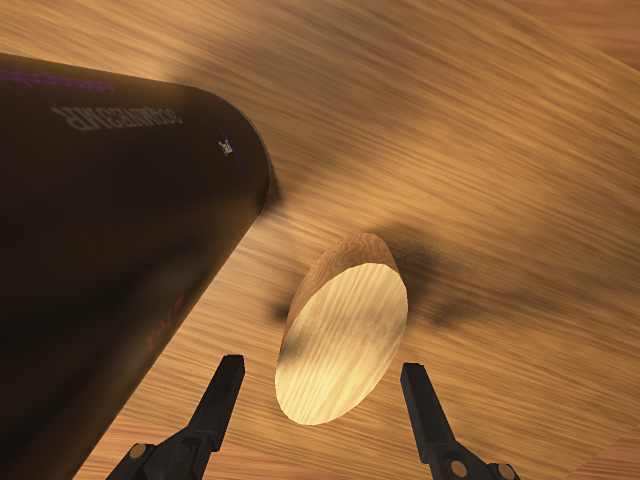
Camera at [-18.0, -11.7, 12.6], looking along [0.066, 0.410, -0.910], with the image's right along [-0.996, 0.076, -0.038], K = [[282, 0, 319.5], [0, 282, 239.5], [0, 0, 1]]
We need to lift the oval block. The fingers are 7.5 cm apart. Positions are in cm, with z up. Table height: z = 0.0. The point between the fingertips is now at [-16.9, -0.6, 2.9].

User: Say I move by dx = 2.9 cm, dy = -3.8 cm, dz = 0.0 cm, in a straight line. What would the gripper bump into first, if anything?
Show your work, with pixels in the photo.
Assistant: Path of the gripper's tip: [322, 367] to [248, 306]
Height above the table: 2.9 cm to 2.9 cm
After 0.7 cm, a finger hits the oval block at [394, 356].
Answer: The oval block

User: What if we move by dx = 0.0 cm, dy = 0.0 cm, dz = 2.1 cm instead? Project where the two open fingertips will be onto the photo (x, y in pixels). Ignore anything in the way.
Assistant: [230, 404] and [412, 414]

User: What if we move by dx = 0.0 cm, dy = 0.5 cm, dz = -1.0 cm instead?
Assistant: [251, 355] and [396, 362]

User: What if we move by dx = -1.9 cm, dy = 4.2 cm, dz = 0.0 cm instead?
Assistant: [293, 420] and [433, 427]

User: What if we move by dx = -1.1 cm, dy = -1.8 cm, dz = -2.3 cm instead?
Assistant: [270, 301] and [413, 307]

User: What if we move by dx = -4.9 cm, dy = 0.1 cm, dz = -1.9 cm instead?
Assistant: [344, 333] and [486, 339]

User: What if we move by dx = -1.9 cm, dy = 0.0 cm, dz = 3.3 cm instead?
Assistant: [269, 435] and [473, 446]

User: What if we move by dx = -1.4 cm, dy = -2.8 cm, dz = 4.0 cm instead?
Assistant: [234, 403] and [481, 415]

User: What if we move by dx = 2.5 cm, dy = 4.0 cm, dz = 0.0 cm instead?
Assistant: [213, 418] and [350, 425]
